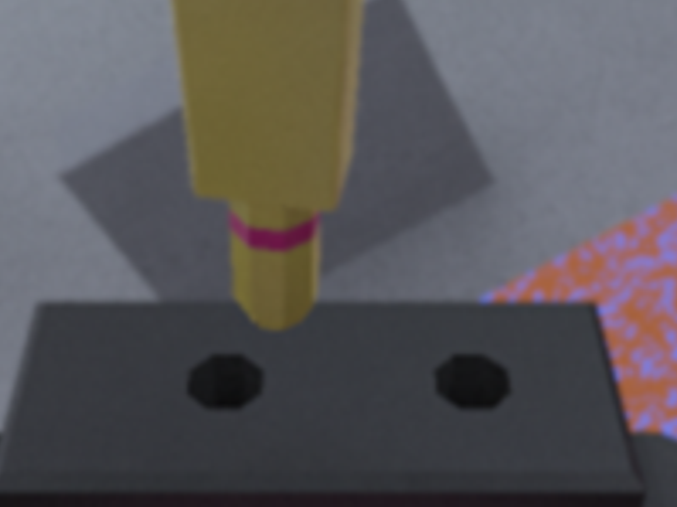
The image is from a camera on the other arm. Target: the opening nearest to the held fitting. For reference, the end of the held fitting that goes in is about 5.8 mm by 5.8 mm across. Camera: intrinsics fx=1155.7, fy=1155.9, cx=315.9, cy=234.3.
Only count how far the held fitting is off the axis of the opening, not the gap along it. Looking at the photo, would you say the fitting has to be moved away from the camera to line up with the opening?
Yes

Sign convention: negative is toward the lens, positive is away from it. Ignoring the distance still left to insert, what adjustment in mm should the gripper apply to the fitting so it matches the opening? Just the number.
2.9

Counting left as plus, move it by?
4.3 mm
